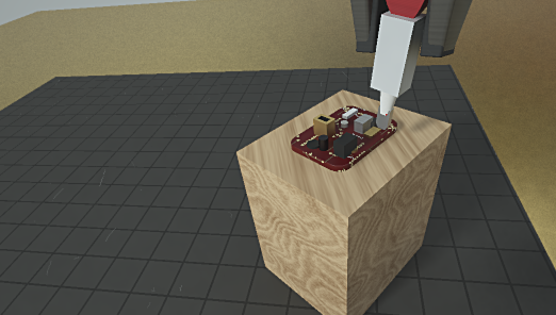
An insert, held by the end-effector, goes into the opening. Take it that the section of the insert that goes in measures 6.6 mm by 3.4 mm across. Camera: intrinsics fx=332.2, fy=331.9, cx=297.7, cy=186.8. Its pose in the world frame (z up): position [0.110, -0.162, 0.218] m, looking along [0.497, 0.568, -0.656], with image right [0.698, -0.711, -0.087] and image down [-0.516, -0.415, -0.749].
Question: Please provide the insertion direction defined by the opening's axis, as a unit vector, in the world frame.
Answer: [0.00, 0.00, -1.00]

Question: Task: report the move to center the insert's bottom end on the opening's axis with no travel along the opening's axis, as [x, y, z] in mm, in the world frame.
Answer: [-10.2, 30.8, 0.0]

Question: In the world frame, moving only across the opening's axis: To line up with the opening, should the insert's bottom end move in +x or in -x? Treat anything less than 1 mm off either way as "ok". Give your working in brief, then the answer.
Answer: Move right ≈ -30.7 mm, along [0.60, -0.80, 0.00]
Move away from the camera ≈ 10.3 mm, along [0.80, 0.60, 0.00]
x: -30.7 × 0.6 + 10.3 × 0.8 = -10.2 mm
Final answer: -x

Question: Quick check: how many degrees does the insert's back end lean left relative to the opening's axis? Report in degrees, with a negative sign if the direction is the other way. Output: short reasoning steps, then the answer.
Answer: Bottom at (382, 127)
50 mm back along its center line: (402, 25)
If it were straight, that would be at (391, 23)
The difference has a component of 10.5 px right
At about 2.52 px/mm, that's 10.5 / 2.52 = 4.2 mm
Its back end leans asin(4.2 / 50) = 5° that way, so its bottom points left
Final answer: -5

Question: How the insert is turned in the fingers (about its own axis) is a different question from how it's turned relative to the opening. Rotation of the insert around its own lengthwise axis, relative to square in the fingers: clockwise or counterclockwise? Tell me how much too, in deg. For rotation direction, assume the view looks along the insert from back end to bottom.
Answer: Unclear from this view: somewhere between 20 degrees clockwise and 18 degrees counterclockwise. I'd look again from closer, or from another side.

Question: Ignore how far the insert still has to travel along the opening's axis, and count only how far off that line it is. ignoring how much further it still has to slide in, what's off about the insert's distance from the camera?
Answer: it's too close

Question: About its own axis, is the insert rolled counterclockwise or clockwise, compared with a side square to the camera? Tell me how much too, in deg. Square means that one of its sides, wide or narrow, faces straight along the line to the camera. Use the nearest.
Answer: Unclear from this view: somewhere between 56 degrees clockwise and 18 degrees clockwise. A closer look or another angle would help.

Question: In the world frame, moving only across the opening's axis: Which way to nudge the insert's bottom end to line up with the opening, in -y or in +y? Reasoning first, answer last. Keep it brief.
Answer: Move right ≈ -30.7 mm, along [0.60, -0.80, 0.00]
Move away from the camera ≈ 10.3 mm, along [0.80, 0.60, 0.00]
y: -30.7 × -0.8 + 10.3 × 0.6 = 30.7 mm
Final answer: +y

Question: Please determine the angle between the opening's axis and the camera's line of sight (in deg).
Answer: 60

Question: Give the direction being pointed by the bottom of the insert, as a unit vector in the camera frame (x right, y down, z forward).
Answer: [0.01, 0.71, 0.70]

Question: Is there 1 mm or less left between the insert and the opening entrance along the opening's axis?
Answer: Yes

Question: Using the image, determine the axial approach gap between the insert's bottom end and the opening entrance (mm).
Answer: 0.3

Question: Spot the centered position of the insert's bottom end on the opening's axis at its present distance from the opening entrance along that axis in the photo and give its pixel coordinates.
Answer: (323, 118)

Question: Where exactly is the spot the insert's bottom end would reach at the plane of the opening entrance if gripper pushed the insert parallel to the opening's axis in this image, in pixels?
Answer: (382, 128)
